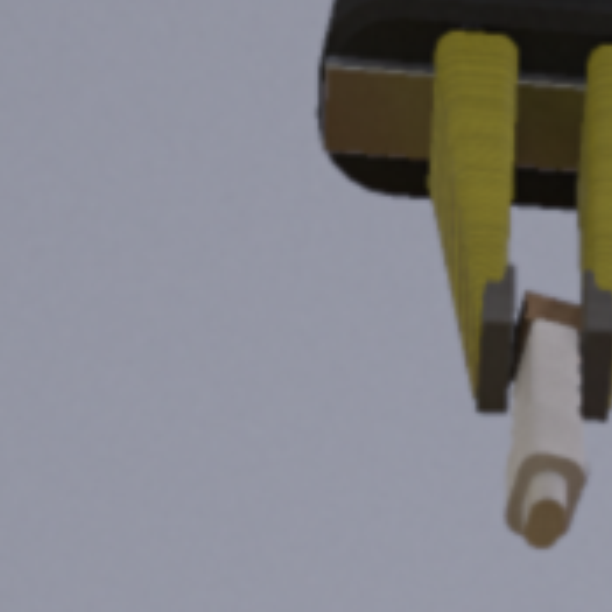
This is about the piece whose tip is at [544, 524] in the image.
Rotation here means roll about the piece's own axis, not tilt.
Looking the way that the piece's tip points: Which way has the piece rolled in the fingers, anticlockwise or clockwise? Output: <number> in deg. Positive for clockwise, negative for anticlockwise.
-11.5
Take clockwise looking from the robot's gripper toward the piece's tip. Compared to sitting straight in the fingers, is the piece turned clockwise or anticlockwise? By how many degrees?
11.5 degrees anticlockwise
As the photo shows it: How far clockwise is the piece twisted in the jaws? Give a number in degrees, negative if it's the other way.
+11.5
